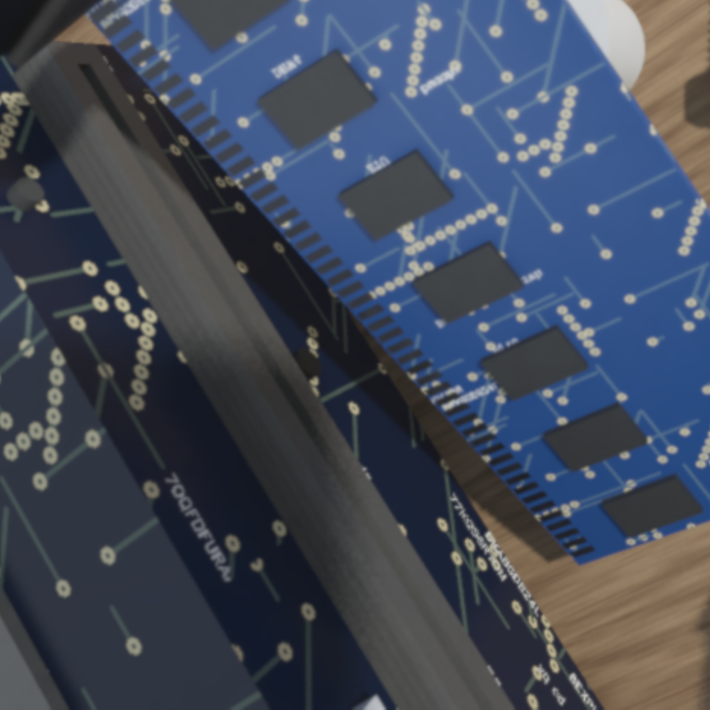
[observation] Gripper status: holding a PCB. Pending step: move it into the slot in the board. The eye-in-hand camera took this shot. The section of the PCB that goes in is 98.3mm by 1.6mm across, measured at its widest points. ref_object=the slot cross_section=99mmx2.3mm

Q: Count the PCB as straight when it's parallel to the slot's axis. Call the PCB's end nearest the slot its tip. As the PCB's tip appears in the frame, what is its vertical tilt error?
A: Tip tilted up
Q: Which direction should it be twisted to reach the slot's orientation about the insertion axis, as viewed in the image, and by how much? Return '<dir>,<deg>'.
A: clockwise,30
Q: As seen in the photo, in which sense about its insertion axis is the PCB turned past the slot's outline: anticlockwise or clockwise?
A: anticlockwise
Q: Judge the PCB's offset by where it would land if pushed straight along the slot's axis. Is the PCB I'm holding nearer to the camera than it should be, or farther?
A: It's farther than it should be.
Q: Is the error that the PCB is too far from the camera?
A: Yes
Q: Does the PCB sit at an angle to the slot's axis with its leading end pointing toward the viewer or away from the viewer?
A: away
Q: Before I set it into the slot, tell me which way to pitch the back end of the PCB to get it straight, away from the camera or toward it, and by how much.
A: Away from the camera by 3°
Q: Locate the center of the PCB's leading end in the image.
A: x=364, y=321
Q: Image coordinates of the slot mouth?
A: x=281, y=380
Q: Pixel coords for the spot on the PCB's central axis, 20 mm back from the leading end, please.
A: x=496, y=255
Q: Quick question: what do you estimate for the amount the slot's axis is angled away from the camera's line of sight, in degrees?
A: 55
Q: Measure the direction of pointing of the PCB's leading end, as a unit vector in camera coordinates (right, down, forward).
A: [-0.81, 0.44, 0.38]
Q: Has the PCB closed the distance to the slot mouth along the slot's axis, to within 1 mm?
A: no
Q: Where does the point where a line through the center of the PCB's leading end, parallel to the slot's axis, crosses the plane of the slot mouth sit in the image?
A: x=293, y=374
